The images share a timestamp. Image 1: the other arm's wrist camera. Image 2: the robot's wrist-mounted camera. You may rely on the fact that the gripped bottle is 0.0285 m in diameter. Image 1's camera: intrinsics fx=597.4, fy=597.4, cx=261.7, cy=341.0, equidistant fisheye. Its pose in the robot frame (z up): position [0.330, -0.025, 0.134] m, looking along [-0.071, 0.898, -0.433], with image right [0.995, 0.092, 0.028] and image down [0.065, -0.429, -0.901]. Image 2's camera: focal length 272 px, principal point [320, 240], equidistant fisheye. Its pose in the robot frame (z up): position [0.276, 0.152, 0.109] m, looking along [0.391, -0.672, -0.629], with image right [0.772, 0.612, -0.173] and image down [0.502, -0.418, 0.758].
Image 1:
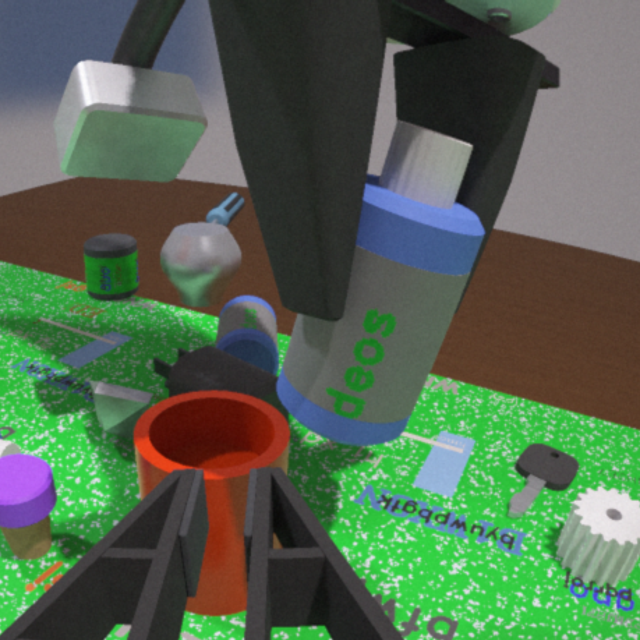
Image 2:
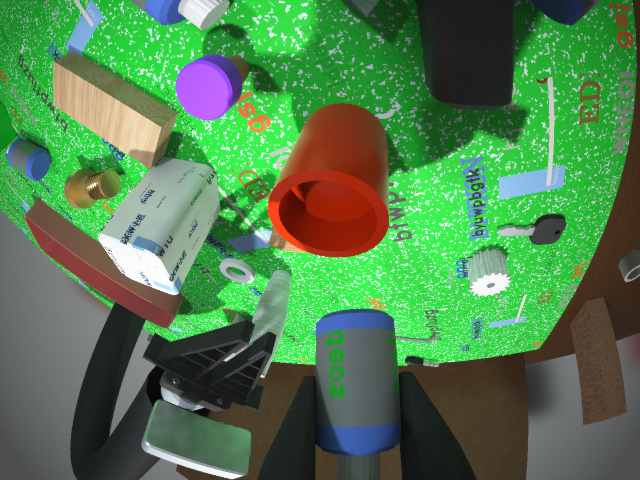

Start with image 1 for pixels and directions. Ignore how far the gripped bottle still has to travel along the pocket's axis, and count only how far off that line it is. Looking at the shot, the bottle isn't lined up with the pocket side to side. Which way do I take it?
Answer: Left
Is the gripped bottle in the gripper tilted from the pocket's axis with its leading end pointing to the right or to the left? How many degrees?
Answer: 13° left
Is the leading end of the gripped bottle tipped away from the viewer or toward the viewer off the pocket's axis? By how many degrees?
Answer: 1° away
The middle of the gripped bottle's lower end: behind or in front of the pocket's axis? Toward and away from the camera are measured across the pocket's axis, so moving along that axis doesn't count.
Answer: In front
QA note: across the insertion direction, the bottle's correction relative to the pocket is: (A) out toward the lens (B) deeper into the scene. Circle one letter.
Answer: B
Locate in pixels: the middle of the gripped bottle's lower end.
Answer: [339, 409]
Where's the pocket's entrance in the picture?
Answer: [211, 430]
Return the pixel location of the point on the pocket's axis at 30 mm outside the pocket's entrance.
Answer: [210, 320]
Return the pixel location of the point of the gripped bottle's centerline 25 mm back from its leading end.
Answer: [378, 303]
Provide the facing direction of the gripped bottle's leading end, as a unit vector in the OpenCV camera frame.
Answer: [-0.24, 0.87, 0.44]
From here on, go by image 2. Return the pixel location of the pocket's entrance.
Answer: [326, 220]
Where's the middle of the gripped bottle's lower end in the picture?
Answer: [354, 318]
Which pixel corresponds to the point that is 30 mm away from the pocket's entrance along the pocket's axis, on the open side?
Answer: [308, 305]
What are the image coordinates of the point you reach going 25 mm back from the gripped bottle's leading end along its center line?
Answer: [357, 386]
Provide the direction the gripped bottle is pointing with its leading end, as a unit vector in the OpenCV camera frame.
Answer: [0.00, -0.85, 0.53]
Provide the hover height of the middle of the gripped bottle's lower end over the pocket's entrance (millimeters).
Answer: 18.1
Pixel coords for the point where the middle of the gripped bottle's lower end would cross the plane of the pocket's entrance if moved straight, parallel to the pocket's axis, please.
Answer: [359, 277]
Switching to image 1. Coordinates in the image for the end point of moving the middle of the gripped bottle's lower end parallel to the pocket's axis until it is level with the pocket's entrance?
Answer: [331, 477]
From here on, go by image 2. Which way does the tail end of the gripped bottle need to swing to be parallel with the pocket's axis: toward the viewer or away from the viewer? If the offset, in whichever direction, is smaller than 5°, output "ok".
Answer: Toward
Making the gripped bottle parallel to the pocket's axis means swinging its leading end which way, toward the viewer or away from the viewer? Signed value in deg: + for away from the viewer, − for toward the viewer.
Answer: 8
